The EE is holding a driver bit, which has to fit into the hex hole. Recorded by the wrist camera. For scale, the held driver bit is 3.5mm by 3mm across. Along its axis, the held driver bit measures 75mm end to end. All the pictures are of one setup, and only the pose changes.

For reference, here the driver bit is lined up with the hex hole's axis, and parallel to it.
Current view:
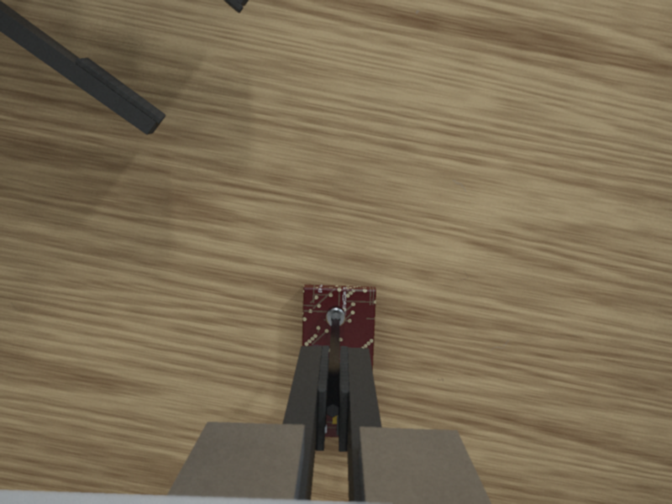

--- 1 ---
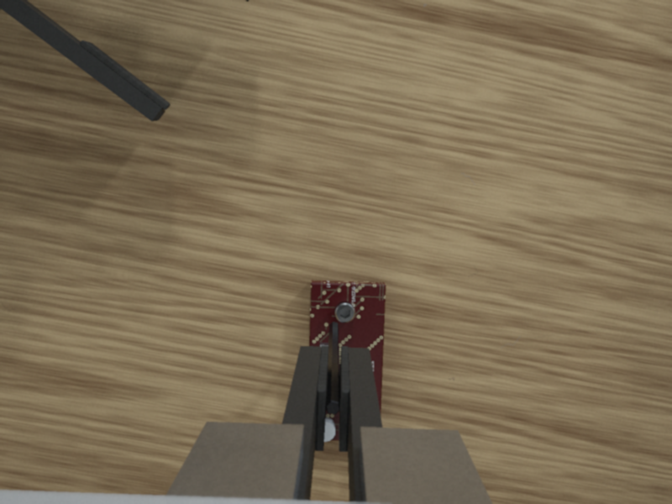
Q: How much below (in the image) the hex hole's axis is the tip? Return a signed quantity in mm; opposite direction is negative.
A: 4.7
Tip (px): (334, 326)
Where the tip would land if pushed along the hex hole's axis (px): (333, 325)
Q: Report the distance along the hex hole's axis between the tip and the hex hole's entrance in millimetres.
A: Hard to tell from nearly end-on: probably 0 to 4 mm. A side view would help.

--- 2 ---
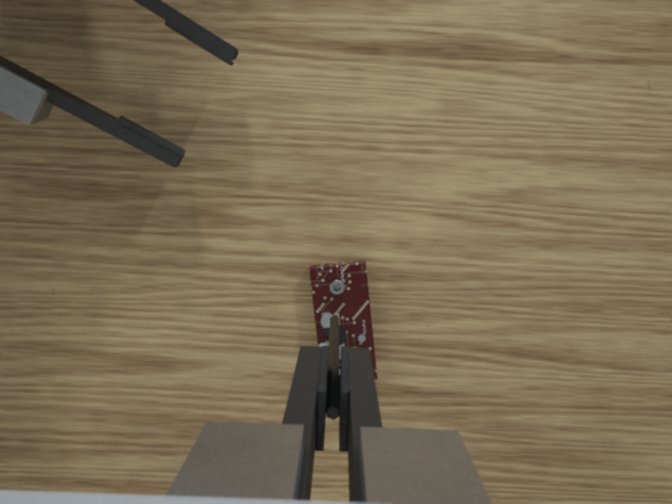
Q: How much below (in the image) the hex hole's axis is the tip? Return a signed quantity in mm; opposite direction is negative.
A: -1.8
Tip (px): (334, 319)
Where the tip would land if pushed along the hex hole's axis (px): (335, 283)
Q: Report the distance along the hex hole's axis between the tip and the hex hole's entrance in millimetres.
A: Hard to tell from nearly end-on: probably 44 to 71 mm. A side view would help.

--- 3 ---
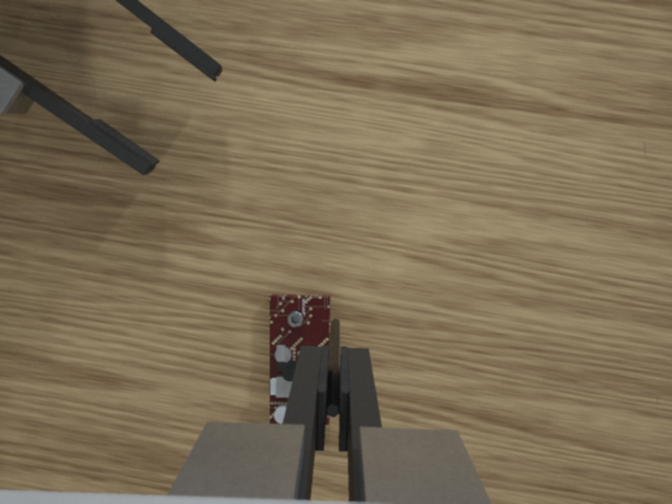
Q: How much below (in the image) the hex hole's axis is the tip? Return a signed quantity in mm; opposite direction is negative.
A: -6.5
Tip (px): (335, 322)
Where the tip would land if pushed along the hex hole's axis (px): (342, 305)
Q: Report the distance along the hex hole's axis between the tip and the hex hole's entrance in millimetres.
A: Hard to tell from nearly end-on: probably 28 to 54 mm. A side view would help.

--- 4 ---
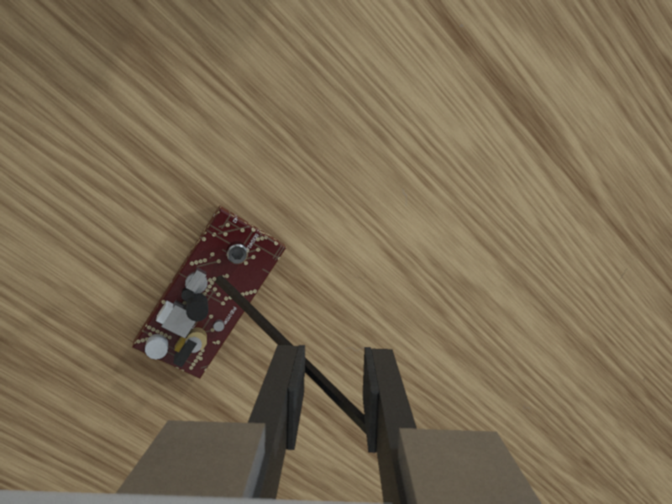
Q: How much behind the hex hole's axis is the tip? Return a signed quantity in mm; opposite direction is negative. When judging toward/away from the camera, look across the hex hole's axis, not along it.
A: 3.2
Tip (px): (219, 279)
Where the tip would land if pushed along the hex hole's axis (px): (217, 267)
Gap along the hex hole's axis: 12.9 mm
